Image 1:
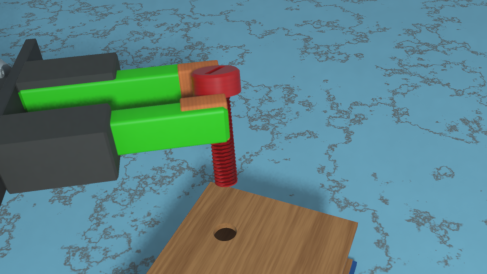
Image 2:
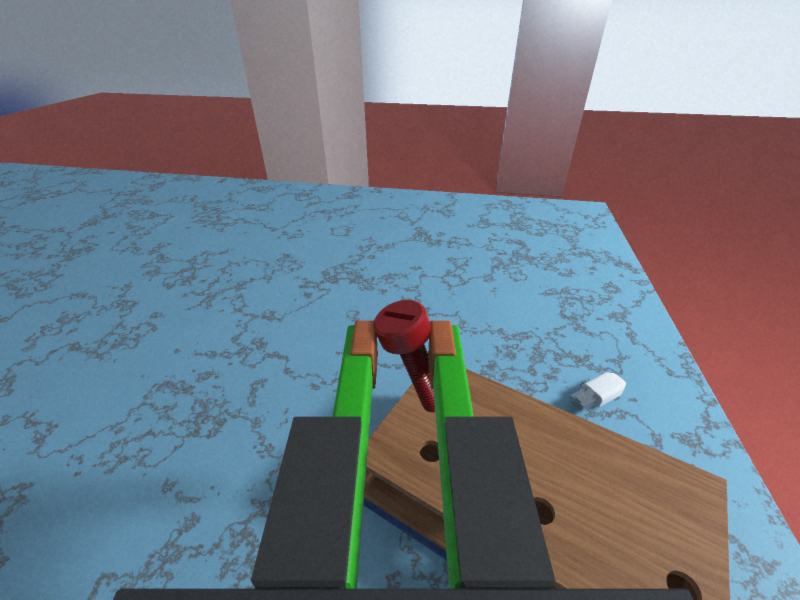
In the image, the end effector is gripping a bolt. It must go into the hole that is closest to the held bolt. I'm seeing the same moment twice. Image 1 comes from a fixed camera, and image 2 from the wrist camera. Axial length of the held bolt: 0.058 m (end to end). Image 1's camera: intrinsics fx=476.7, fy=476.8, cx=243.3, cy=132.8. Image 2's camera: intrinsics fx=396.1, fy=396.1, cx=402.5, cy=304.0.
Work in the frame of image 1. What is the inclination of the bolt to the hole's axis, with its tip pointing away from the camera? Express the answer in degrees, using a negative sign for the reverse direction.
-17

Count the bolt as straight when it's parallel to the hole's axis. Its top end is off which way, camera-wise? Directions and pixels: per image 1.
Away from the camera.

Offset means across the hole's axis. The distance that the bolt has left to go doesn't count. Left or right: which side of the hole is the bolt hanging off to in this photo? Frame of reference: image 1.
right

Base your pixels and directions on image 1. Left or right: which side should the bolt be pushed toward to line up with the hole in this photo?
left

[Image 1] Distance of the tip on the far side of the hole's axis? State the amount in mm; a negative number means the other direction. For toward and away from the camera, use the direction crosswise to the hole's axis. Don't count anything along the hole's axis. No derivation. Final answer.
0
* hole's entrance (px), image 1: x=225, y=231
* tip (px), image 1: x=226, y=182
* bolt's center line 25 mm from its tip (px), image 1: x=221, y=136
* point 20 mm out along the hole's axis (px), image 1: x=222, y=206
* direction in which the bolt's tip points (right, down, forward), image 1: [0.08, 0.94, 0.34]
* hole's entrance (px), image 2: x=431, y=451
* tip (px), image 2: x=434, y=403
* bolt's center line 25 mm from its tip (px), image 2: x=420, y=369
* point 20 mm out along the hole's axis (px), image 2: x=433, y=428
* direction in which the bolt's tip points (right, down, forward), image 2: [0.30, 0.76, 0.58]
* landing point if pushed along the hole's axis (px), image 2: x=430, y=446
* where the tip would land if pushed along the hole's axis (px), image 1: x=230, y=231

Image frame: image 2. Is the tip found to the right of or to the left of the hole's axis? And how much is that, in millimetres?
0 mm

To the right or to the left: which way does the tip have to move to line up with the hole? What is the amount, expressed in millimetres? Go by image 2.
0 mm

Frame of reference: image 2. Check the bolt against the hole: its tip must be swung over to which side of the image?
Left

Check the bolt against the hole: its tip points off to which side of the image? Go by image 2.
Right

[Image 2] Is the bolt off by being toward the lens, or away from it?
Away from the lens, 3 mm.
